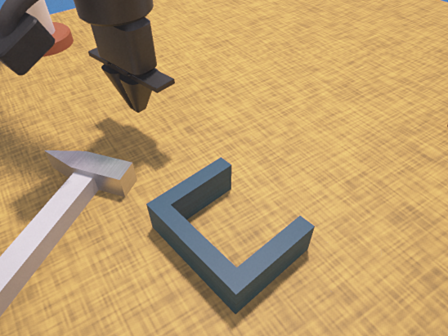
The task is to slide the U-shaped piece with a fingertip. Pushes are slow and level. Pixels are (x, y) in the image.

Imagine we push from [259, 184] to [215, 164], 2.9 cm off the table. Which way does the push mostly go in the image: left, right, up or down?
left

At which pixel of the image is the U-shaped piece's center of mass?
[217, 234]

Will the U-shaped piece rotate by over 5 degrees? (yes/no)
yes
